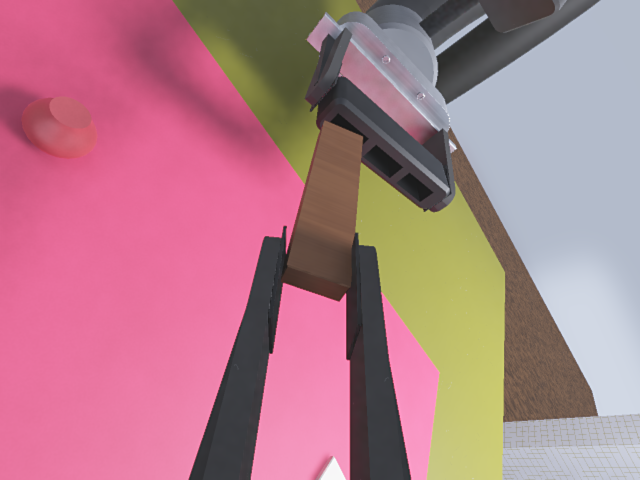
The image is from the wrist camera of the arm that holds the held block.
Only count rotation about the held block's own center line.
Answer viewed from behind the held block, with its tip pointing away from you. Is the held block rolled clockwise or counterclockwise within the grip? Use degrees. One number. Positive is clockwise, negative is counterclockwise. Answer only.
16
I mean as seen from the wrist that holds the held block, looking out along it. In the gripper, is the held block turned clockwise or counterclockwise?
Clockwise
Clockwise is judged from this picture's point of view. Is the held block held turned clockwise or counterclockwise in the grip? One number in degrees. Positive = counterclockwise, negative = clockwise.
-16
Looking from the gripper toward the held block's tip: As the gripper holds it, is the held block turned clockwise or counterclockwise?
Clockwise
